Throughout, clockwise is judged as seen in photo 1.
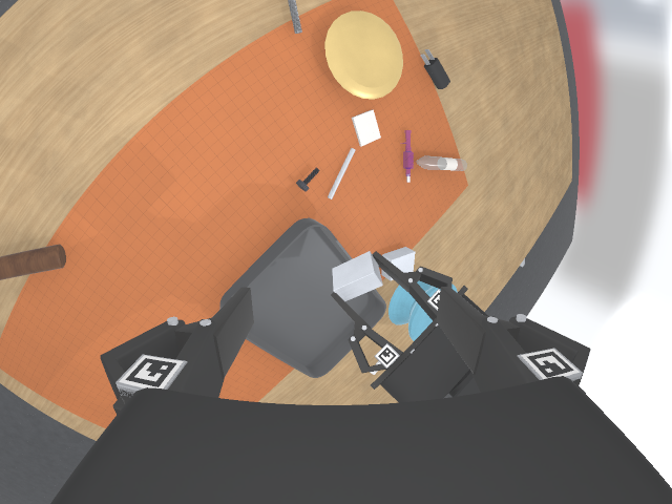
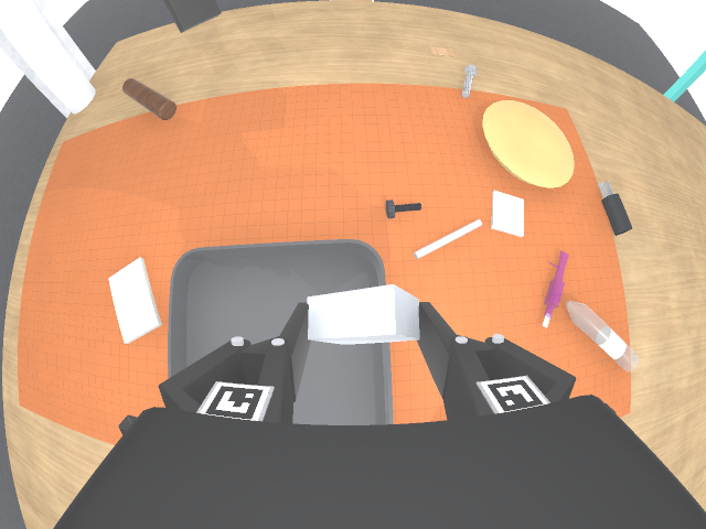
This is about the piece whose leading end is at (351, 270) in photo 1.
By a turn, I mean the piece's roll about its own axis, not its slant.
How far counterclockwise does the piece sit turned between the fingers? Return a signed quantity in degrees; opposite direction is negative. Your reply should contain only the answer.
-31
